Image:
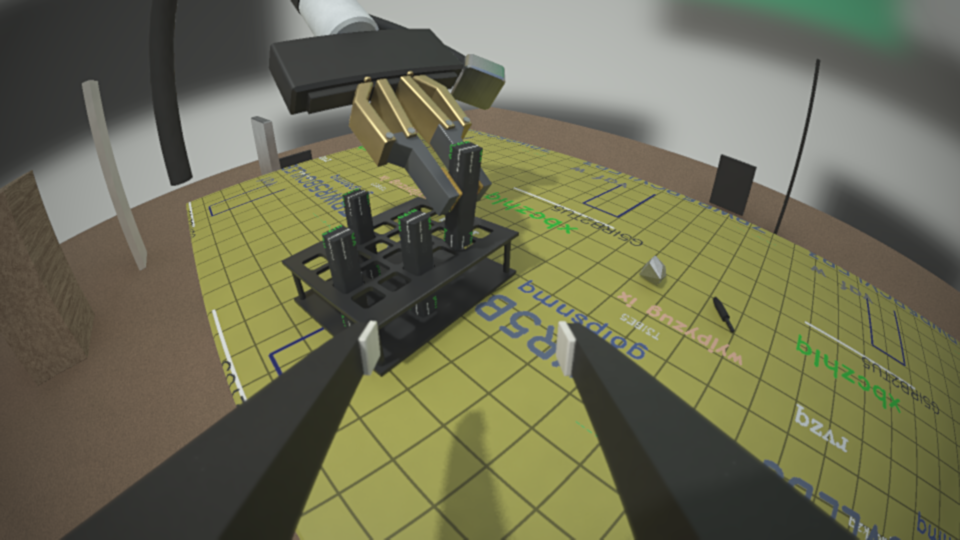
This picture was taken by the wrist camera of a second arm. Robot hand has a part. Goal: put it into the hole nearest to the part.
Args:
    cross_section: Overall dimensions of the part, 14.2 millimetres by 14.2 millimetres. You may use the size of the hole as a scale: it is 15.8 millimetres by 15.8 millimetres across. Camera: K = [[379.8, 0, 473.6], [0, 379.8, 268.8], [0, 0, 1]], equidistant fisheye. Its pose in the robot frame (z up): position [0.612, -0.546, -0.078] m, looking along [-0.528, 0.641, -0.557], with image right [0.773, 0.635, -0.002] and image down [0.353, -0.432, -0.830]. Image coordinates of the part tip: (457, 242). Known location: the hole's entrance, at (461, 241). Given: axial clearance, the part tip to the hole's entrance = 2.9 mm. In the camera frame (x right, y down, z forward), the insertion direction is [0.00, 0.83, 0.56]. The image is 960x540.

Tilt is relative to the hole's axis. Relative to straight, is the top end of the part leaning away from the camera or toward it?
It leans 6 degrees toward the camera.
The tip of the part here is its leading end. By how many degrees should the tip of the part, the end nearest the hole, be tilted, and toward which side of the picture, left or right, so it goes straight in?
6° to the right
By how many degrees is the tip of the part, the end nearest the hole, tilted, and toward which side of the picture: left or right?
6° to the left
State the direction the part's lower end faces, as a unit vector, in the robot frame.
[-0.15, 0.02, -0.99]
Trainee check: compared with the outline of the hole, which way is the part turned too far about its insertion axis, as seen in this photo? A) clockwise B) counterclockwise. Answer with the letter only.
A
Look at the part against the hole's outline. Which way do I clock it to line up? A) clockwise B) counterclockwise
B
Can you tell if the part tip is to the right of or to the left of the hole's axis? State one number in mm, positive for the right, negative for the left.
-2.3
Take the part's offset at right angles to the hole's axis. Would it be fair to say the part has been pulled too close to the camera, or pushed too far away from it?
pulled
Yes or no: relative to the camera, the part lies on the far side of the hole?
No
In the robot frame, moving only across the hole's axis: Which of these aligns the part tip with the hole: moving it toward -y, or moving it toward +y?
+y
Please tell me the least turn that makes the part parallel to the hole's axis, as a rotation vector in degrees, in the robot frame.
[-1, -8, 0]
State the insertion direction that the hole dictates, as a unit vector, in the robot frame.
[0.00, 0.00, -1.00]
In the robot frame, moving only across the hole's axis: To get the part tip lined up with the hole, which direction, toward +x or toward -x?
-x
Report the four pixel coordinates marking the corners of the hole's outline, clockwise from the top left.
(444, 242), (459, 233), (477, 241), (462, 250)
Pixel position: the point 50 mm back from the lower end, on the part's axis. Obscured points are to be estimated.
(464, 172)
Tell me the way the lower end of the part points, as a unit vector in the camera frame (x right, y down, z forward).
[-0.10, 0.76, 0.64]
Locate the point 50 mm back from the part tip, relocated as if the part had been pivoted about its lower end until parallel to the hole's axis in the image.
(455, 168)
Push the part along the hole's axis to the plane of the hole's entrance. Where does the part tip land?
(457, 246)
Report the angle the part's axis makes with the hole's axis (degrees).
8 deg
